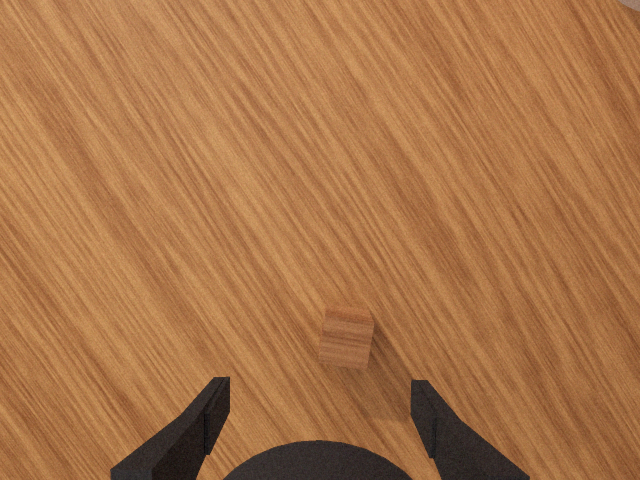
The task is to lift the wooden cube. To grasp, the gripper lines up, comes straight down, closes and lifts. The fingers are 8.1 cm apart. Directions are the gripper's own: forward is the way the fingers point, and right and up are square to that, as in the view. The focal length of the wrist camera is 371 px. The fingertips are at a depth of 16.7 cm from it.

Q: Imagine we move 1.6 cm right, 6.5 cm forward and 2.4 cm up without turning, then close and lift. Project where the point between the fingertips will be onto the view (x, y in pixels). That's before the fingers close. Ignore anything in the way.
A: (346, 307)

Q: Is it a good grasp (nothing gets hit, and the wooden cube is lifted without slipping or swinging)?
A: Yes.

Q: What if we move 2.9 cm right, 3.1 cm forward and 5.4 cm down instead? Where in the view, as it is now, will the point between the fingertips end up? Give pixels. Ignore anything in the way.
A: (373, 464)

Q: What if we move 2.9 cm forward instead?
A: (320, 368)

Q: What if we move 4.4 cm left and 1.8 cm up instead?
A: (223, 354)

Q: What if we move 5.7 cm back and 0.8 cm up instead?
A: (319, 464)

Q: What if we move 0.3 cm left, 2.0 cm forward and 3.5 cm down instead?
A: (313, 442)

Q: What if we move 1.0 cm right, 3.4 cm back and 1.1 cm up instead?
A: (348, 411)

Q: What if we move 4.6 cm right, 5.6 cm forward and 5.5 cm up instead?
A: (400, 259)

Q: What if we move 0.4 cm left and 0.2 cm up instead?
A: (312, 390)
